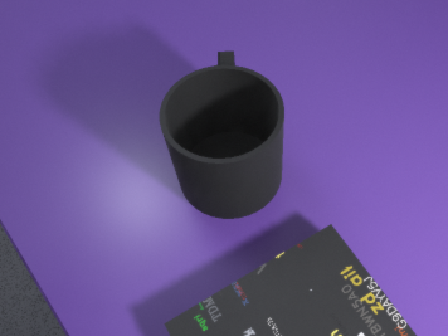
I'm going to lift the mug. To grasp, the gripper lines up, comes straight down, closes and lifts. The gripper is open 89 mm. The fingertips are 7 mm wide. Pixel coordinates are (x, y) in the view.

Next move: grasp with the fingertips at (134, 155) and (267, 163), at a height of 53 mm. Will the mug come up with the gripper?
No
